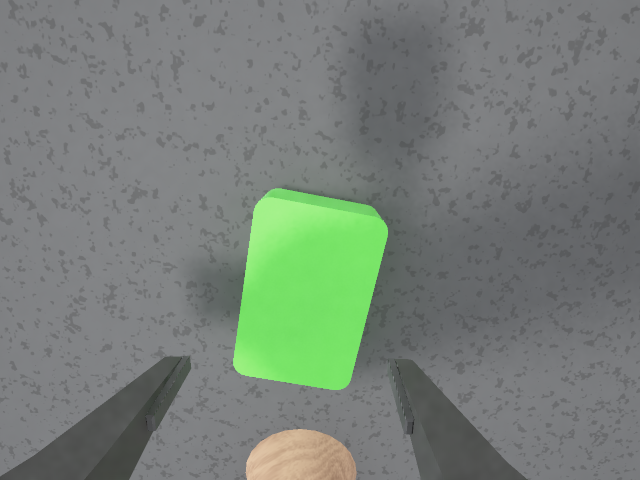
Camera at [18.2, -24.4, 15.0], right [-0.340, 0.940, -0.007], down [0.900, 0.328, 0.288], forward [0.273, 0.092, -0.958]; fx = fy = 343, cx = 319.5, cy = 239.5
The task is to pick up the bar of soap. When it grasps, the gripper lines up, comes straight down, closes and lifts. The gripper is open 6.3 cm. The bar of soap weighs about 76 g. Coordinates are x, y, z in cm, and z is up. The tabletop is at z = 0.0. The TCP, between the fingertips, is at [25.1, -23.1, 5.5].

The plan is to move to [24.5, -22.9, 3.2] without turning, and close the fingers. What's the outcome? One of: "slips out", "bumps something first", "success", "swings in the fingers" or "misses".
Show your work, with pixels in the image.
Open fingertips: [221, 310] and [385, 312]
Their height above the table: 3.2 cm
Way in: clear.
Between the pads: nothing. They close 0.8 cm short of it.
Answer: misses

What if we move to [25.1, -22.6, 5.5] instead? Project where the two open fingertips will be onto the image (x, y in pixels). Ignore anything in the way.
[205, 365] and [400, 367]

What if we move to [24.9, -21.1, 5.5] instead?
[251, 374] and [445, 377]

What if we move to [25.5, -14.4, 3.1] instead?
[412, 393] and [563, 395]

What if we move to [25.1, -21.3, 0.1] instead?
[269, 301] and [400, 302]
